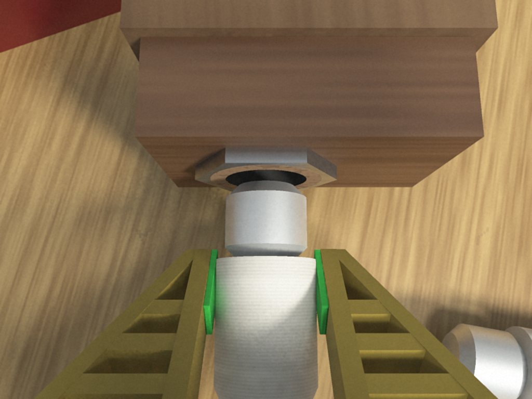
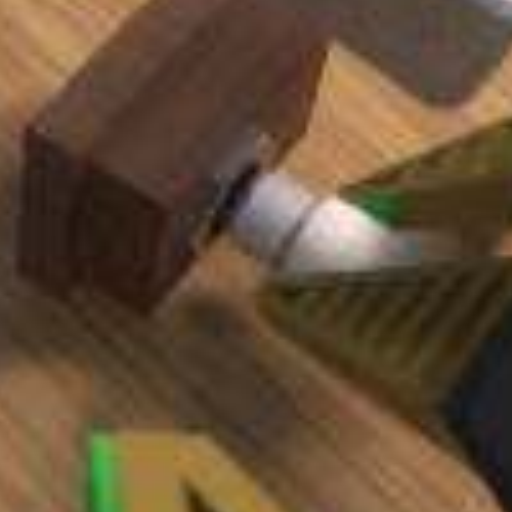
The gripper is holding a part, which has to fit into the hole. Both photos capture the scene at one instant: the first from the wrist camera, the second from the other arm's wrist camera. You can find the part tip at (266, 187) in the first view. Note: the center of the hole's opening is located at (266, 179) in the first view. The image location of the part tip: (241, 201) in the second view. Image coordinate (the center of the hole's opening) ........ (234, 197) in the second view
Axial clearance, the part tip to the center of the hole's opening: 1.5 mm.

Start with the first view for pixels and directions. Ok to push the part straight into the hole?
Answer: Yes. It's lined up and straight, so guide it straight in.
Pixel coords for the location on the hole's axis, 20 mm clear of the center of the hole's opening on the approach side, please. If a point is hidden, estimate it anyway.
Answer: (266, 284)
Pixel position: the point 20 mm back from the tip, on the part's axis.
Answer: (265, 292)
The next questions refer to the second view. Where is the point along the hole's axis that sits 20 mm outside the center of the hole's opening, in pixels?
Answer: (329, 254)
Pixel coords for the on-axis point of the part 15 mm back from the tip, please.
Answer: (312, 244)
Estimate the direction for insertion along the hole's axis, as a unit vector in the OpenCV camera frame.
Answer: [-0.78, -0.52, 0.35]
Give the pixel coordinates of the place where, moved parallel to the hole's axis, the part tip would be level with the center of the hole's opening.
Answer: (234, 197)
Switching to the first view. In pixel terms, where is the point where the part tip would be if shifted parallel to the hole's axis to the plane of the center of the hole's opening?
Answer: (266, 179)
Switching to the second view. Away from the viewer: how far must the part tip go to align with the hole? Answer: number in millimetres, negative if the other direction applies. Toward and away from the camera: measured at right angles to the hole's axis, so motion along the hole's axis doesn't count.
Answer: 0.0
